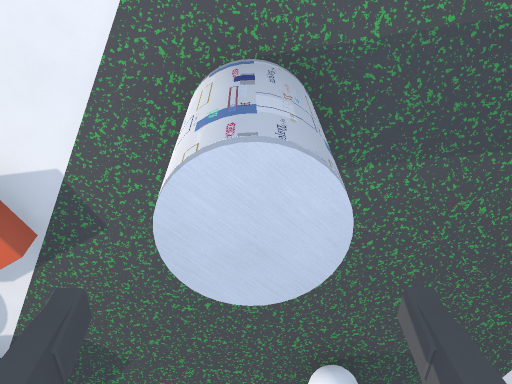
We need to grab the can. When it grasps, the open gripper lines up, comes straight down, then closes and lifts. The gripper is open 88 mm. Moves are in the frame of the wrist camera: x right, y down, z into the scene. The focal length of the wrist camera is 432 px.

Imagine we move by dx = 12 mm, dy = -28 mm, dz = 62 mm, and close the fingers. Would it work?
No.
